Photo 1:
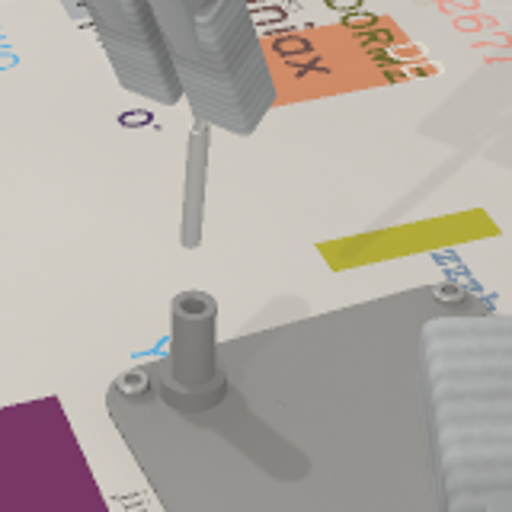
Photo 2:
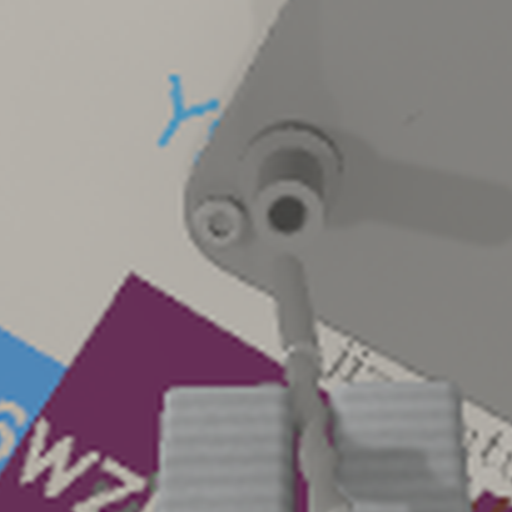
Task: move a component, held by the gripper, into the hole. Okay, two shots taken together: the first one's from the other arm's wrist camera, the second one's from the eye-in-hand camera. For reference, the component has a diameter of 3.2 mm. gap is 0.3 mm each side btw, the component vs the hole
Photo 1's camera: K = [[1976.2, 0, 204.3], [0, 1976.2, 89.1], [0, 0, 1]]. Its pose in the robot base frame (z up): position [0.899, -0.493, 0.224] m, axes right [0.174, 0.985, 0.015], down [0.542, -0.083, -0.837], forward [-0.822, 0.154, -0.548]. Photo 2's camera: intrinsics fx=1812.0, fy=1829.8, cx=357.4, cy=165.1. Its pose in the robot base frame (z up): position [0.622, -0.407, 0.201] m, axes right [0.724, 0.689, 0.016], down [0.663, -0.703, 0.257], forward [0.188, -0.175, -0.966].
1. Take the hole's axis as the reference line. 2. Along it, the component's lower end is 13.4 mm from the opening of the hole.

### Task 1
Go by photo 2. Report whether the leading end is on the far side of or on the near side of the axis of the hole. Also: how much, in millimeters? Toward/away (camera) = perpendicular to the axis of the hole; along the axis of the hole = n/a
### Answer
1.3 mm to the far side
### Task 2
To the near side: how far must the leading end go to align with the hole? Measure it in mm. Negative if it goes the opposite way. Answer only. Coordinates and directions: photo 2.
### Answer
+1.3
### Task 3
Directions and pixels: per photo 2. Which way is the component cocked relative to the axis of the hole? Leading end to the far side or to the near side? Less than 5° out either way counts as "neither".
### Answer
neither
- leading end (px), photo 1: (190, 243)
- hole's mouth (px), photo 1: (193, 304)
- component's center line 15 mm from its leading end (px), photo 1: (196, 169)
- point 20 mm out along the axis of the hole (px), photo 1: (195, 205)
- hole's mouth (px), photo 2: (288, 215)
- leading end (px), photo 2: (286, 268)
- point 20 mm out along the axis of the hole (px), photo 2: (283, 277)
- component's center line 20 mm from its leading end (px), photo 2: (300, 347)
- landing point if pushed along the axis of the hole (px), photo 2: (289, 228)
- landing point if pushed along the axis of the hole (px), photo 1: (189, 309)
